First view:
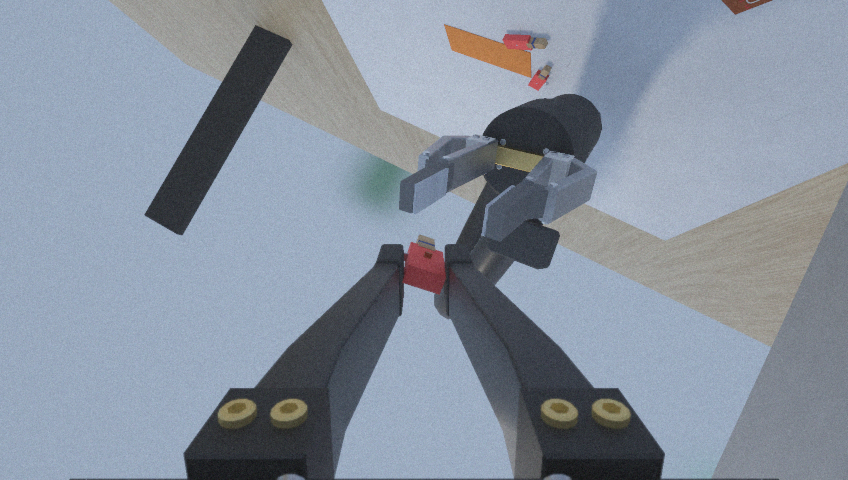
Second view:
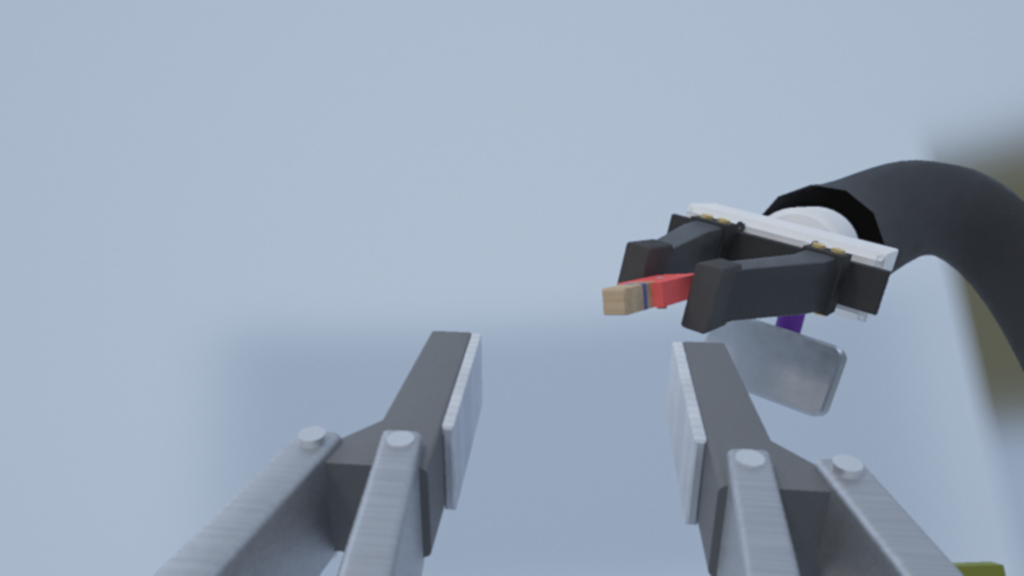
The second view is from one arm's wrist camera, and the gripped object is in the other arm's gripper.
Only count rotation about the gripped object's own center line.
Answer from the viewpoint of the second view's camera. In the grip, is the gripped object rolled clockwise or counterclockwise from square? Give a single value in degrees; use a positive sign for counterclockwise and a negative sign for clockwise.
19
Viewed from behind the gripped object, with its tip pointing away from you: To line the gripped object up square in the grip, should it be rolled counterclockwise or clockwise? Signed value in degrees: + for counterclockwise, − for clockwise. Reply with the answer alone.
19
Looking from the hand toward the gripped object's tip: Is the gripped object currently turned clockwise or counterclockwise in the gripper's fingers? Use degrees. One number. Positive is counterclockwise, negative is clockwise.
-19
